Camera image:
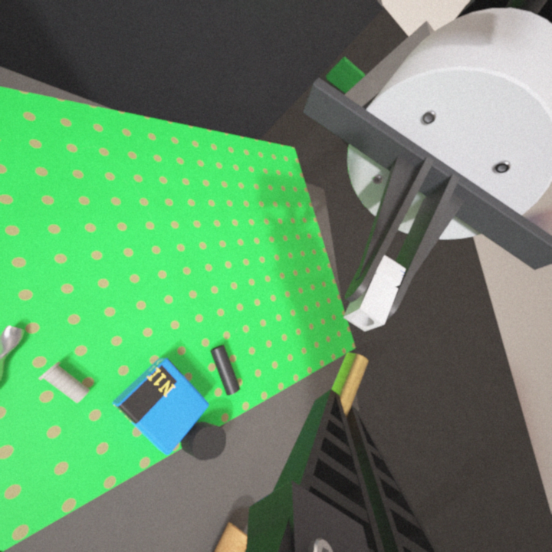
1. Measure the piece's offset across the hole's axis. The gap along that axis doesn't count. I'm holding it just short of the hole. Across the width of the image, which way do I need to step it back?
To the left.

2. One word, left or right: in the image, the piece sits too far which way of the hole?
right

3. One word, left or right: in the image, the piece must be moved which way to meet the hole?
left

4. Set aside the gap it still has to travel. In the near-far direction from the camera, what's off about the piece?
It's too far from the camera.

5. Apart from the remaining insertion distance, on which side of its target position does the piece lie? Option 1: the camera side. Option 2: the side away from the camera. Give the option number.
2

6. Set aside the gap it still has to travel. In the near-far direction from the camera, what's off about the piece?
It's too far from the camera.
